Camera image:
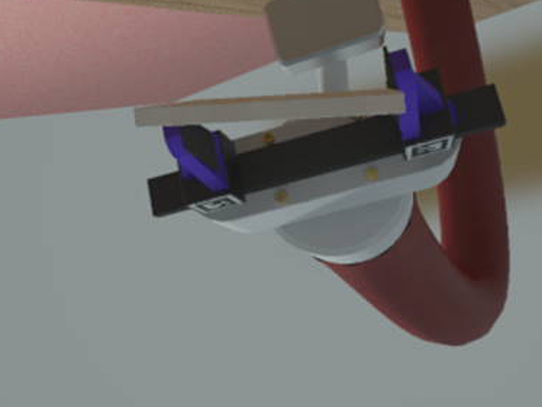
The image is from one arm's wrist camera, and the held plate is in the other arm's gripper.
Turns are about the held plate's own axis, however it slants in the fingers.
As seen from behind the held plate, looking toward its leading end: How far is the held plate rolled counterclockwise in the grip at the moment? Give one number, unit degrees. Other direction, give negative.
+12
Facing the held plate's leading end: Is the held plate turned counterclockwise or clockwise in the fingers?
Clockwise
